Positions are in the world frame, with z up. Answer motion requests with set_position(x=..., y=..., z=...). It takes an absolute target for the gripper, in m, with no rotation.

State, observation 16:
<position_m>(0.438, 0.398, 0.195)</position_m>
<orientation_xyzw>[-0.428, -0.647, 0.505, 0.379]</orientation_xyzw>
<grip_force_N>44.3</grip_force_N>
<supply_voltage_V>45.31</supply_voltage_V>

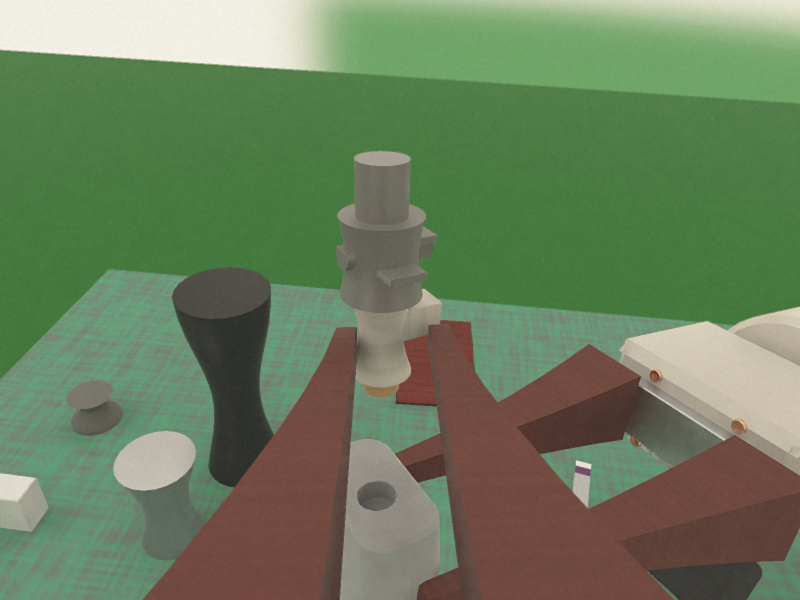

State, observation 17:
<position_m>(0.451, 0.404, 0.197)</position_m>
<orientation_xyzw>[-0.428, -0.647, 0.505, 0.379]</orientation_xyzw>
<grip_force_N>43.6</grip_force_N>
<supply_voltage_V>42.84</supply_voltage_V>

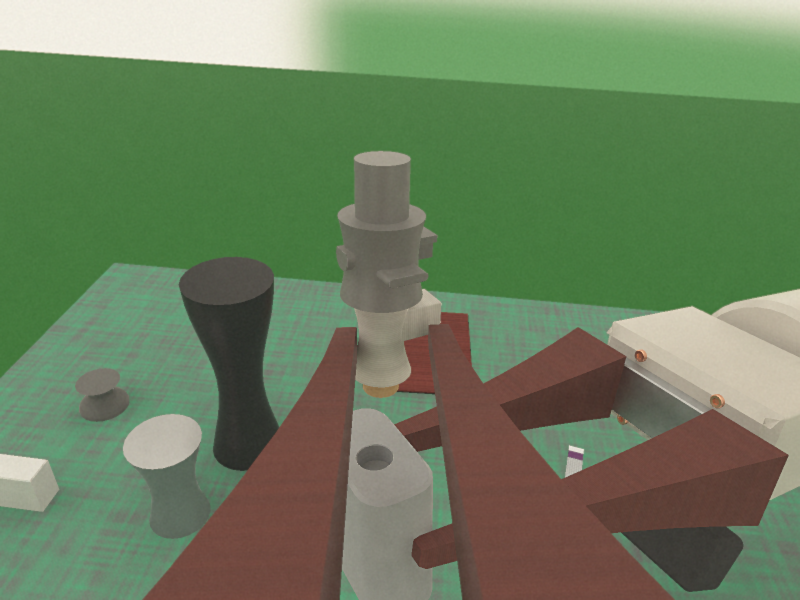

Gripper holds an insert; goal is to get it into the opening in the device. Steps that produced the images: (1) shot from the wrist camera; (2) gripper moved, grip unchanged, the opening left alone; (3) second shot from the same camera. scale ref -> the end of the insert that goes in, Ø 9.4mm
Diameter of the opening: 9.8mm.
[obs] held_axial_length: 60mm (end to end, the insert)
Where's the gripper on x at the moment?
0.451
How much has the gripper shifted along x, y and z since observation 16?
(0.013, 0.006, 0.002)
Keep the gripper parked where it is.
set_position(x=0.451, y=0.404, z=0.197)
